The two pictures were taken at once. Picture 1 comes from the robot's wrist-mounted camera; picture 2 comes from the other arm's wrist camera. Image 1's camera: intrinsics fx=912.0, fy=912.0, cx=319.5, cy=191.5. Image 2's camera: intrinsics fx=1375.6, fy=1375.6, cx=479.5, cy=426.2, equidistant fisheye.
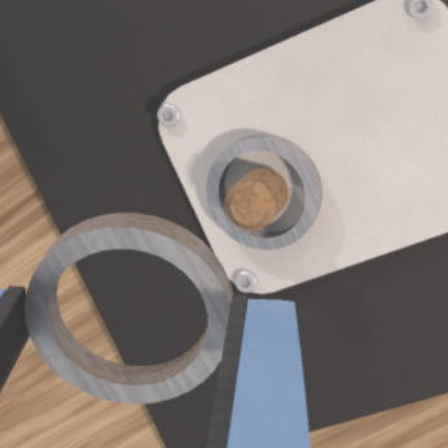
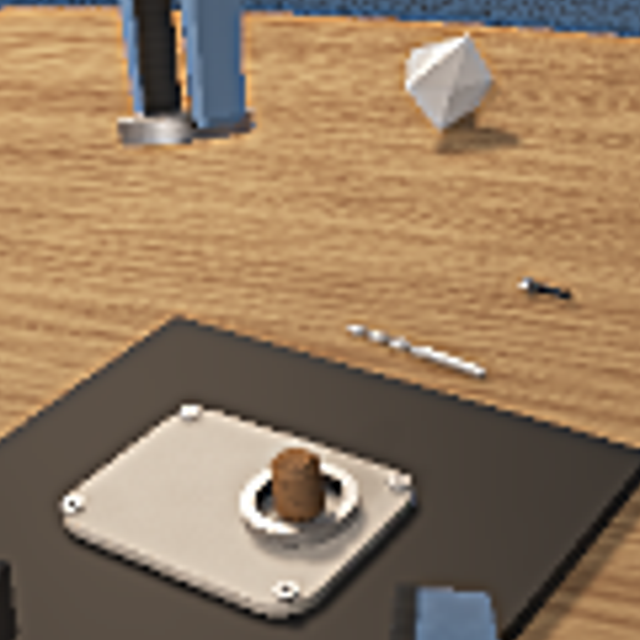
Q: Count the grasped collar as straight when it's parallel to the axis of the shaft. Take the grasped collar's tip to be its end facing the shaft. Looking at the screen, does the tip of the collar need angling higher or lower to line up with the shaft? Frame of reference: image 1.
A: Lower

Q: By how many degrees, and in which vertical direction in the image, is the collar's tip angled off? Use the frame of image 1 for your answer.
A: 8° up

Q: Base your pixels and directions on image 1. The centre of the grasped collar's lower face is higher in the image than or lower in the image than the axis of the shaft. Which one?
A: higher

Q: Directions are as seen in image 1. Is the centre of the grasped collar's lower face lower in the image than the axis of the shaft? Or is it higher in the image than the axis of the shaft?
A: higher

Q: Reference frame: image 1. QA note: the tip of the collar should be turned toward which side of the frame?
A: Right

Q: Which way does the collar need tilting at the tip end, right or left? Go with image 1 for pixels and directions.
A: Right
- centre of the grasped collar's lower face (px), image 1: (134, 301)
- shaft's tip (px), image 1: (247, 208)
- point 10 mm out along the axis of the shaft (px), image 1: (234, 220)
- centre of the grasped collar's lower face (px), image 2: (187, 136)
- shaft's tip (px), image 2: (293, 457)
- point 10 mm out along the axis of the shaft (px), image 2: (289, 423)
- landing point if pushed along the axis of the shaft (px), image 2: (235, 456)
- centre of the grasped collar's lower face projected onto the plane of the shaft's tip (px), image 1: (284, 164)

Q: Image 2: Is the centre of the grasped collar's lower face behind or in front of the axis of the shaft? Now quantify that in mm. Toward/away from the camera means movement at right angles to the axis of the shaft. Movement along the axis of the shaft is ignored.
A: behind, 4.2 mm

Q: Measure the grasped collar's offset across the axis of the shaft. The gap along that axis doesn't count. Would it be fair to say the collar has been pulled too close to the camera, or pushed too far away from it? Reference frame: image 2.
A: pushed
